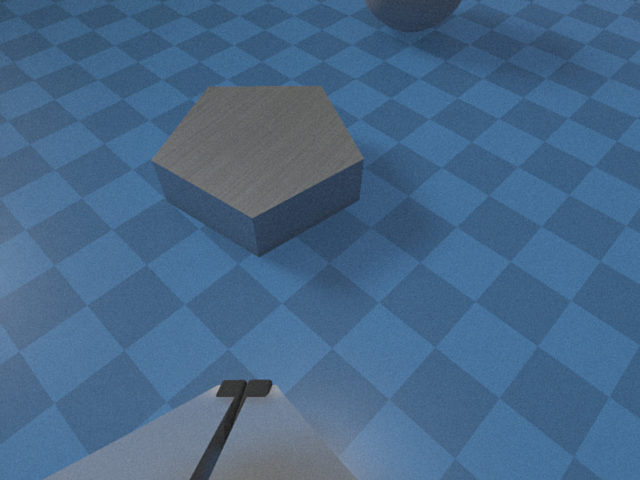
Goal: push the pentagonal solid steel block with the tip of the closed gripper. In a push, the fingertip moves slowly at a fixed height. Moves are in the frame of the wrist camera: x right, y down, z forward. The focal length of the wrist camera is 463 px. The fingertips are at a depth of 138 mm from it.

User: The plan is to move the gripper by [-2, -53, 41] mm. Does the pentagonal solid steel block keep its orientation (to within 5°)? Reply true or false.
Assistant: true

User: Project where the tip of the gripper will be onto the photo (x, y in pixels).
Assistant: [259, 219]

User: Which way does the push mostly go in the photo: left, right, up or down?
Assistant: up

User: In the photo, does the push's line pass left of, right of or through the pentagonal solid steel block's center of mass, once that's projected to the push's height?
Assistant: Through it

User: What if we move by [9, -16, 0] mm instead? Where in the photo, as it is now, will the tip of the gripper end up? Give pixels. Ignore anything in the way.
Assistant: [277, 338]

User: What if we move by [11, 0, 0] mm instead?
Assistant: [283, 390]

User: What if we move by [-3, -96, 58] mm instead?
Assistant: [262, 120]
